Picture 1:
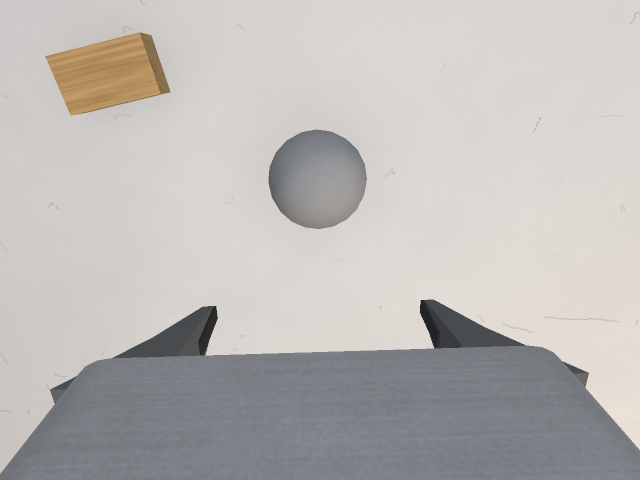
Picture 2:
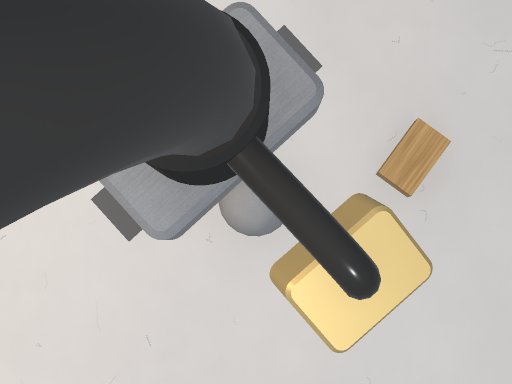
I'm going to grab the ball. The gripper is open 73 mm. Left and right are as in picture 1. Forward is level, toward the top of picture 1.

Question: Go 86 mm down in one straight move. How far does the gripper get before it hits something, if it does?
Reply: About 78 mm
